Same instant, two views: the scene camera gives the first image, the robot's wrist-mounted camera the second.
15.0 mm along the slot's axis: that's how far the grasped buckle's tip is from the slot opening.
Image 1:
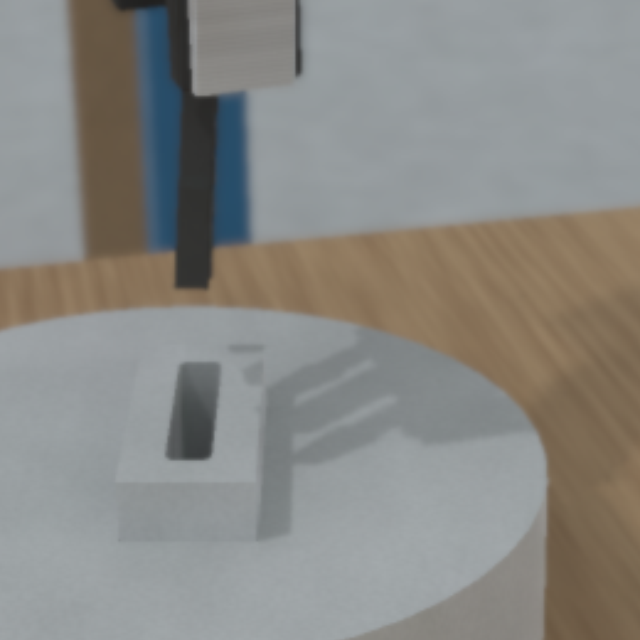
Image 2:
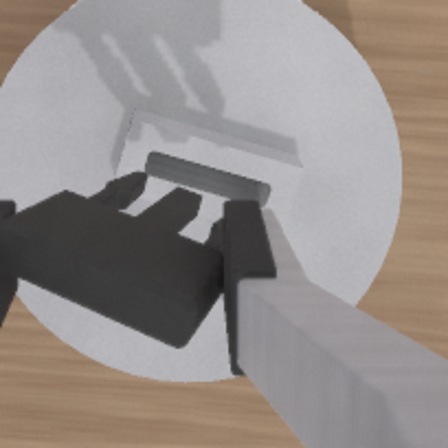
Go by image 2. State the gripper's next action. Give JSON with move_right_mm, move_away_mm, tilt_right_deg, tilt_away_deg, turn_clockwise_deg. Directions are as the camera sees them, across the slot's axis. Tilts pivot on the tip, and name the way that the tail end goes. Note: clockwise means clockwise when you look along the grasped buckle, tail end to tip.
{"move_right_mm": 4.1, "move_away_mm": 1.8, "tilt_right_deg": 17, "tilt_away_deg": 10, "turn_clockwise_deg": 2}

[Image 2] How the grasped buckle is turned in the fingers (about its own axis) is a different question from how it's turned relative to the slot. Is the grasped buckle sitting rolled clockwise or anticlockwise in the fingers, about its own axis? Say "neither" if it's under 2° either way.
clockwise

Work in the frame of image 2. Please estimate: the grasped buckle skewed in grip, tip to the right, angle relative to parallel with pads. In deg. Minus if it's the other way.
17

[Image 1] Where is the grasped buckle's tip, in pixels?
x=194, y=282

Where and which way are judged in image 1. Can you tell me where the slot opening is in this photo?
x=194, y=408

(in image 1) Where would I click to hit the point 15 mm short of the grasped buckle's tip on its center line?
x=198, y=160

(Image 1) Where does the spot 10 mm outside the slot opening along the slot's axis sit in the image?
x=191, y=334

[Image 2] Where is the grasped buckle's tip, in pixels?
x=188, y=200

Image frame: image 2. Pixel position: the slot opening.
x=207, y=179

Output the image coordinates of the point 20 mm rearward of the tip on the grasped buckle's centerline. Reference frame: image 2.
x=153, y=228

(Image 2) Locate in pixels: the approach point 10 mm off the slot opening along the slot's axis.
x=209, y=197

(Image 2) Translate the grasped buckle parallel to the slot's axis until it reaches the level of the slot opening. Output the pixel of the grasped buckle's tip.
x=187, y=172

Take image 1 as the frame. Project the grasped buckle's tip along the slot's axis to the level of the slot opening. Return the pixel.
x=199, y=392

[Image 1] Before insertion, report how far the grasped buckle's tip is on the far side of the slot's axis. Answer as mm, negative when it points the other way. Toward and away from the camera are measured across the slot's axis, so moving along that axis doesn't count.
4.4

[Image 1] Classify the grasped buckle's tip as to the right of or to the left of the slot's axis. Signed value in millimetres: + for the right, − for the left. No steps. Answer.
0.7

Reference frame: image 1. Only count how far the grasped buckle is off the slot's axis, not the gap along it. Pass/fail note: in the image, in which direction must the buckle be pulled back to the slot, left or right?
Left
